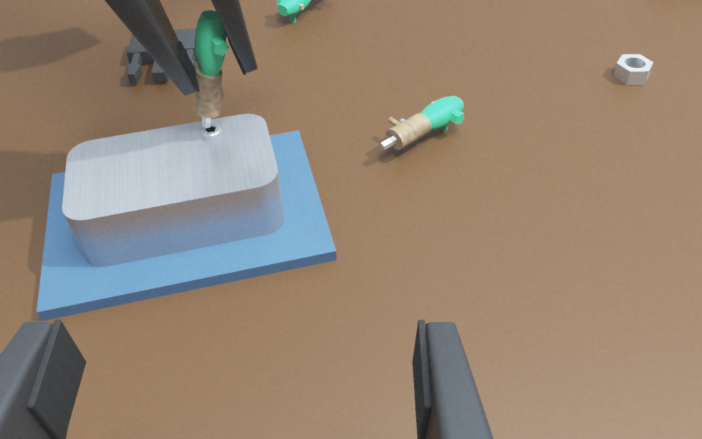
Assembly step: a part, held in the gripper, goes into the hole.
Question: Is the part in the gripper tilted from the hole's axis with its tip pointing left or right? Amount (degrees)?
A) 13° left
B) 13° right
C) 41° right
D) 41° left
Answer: A
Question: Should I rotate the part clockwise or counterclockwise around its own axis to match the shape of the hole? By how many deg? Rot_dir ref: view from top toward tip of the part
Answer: Hard to tell from this view: probably between 35° clockwise and 9° counterclockwise. I'd look again from closer, or from another side.
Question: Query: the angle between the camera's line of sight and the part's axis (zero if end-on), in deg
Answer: 55°
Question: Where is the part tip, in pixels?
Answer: (206, 125)
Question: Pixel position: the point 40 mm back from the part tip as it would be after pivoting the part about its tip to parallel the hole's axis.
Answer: (186, 39)
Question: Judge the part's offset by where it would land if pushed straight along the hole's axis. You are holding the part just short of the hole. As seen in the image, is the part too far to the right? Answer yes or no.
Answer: No
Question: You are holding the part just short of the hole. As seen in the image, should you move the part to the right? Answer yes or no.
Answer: Yes
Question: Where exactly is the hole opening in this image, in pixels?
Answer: (210, 129)
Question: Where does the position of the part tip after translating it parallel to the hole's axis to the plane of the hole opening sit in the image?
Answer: (207, 129)
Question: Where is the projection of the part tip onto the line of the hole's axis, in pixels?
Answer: (209, 125)
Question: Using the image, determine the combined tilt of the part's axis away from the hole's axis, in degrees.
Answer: 13°
